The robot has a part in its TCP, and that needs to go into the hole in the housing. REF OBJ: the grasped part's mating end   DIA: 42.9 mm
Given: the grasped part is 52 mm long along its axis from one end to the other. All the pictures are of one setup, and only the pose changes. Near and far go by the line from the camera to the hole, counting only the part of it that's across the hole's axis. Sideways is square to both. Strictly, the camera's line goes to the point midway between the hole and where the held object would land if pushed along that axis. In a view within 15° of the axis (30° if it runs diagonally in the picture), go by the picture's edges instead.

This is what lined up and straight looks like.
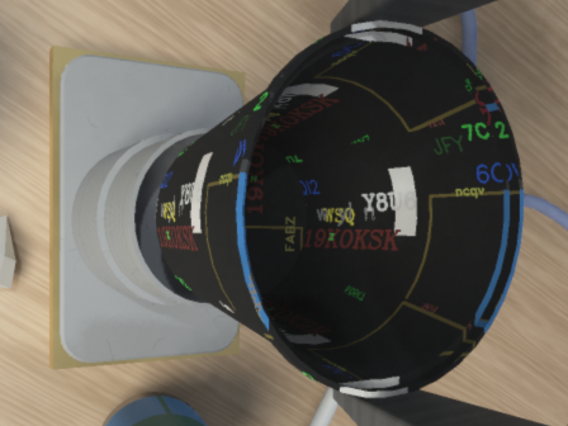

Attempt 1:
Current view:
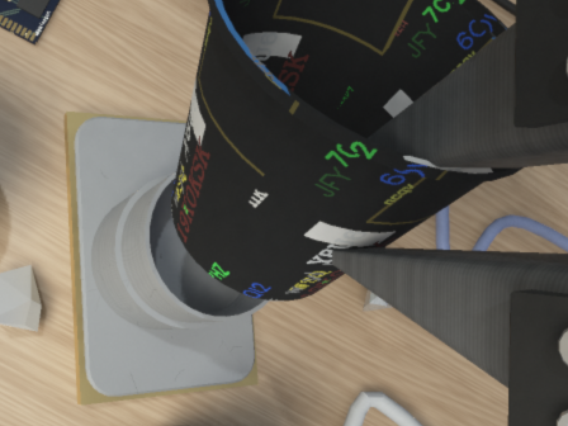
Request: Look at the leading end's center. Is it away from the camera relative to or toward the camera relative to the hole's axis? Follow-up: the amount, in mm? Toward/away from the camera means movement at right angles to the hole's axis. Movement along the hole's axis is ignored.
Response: 7.1 mm toward

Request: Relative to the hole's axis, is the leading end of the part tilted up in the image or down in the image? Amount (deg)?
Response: 25 degrees down

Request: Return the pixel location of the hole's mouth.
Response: (221, 239)

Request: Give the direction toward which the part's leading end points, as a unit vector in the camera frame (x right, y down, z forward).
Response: [-0.27, 0.53, 0.80]

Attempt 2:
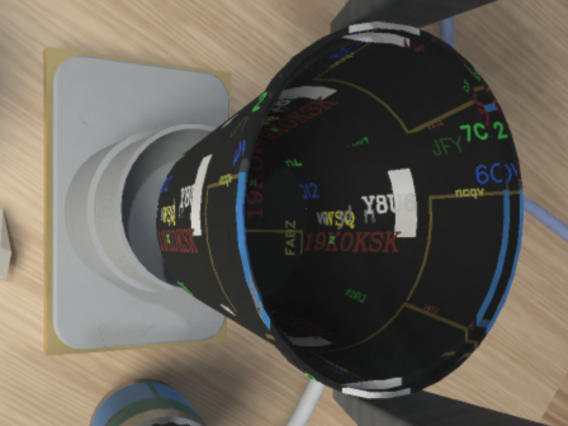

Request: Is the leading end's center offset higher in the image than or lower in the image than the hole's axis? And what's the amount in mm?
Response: 3.9 mm lower

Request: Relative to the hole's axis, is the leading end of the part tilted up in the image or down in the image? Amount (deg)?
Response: 1 degree down

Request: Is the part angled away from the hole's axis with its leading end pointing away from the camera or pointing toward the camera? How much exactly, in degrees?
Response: 0 degrees

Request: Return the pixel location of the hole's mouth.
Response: (197, 209)

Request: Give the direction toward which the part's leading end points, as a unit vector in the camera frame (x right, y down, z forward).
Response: [-0.40, -0.04, 0.92]

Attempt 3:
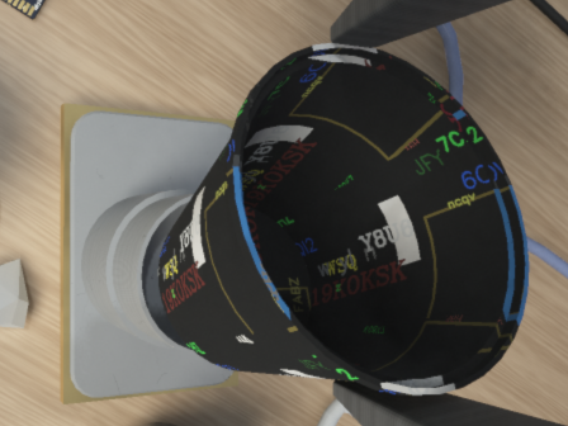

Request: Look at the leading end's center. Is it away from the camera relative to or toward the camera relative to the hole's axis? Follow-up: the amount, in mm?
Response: 6.0 mm toward

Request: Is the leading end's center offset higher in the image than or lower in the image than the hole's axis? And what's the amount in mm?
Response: 1.1 mm lower

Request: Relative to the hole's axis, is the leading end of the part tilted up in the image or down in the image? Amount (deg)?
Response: 19 degrees down

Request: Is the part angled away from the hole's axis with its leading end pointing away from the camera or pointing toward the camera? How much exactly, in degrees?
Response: 3 degrees away

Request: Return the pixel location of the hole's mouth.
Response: (214, 274)

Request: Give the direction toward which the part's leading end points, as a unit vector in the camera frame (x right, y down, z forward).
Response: [-0.38, 0.27, 0.88]

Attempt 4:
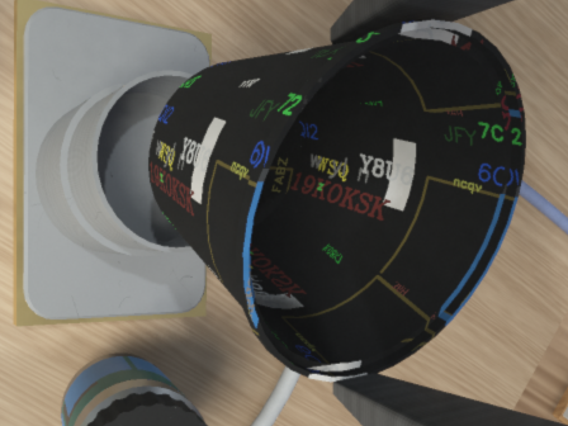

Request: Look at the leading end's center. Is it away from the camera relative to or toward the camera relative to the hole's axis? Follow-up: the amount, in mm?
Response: 4.4 mm away

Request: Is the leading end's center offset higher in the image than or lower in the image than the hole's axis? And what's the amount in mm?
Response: 1.1 mm lower

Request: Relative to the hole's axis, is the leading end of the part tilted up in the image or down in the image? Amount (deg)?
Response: 18 degrees up

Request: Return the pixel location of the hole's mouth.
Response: (177, 162)

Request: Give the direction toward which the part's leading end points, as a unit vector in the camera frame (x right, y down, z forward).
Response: [-0.45, -0.36, 0.82]

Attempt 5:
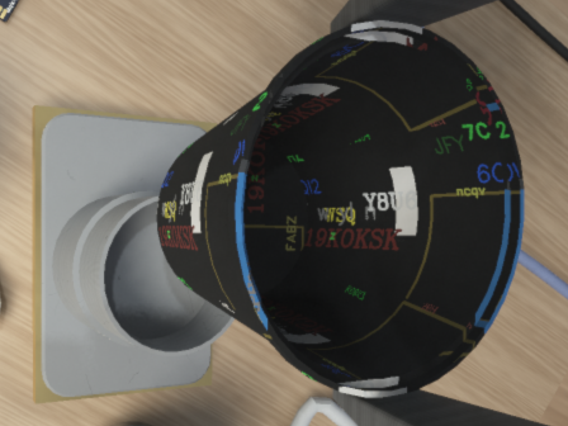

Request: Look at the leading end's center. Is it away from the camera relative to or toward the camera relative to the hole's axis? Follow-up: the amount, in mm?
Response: 1.9 mm away

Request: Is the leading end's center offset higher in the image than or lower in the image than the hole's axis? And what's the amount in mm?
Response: 16.5 mm higher

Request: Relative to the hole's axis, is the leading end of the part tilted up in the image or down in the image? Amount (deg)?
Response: 0 degrees

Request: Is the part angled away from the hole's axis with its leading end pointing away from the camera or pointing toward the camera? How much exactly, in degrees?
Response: 0 degrees

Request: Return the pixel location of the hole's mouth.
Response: (177, 275)

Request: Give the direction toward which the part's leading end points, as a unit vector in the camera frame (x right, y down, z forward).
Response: [-0.39, -0.07, 0.92]

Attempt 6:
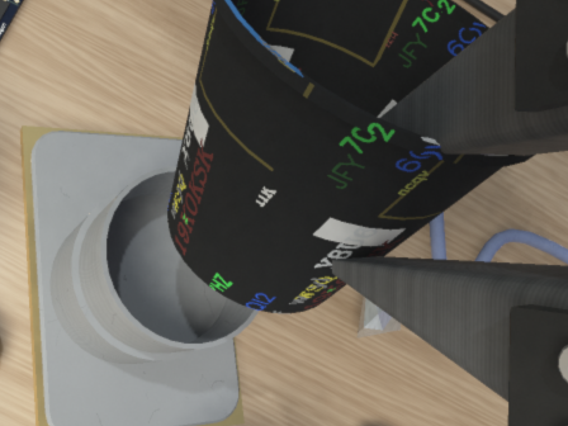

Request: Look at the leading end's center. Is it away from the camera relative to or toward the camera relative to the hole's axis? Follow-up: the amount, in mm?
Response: 7.3 mm away

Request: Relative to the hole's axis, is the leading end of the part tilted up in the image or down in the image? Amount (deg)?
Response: 25 degrees down

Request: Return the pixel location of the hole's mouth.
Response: (190, 255)

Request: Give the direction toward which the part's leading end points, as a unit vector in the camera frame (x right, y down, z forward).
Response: [-0.30, 0.60, 0.74]

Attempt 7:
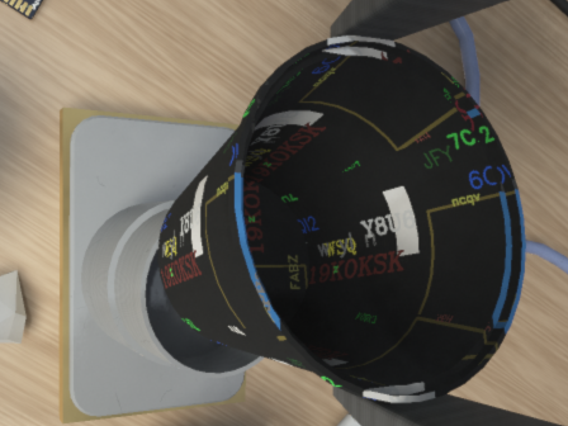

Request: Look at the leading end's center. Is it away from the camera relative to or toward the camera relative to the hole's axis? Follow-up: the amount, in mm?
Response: 4.4 mm toward

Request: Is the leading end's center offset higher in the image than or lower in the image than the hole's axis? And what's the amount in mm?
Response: 8.8 mm higher

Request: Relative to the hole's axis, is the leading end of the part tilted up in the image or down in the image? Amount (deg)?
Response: 11 degrees down

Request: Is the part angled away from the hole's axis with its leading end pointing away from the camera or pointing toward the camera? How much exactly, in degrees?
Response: 2 degrees away

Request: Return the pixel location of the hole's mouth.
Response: (222, 291)

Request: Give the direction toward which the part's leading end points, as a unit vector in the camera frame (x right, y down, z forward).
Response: [-0.39, 0.13, 0.91]
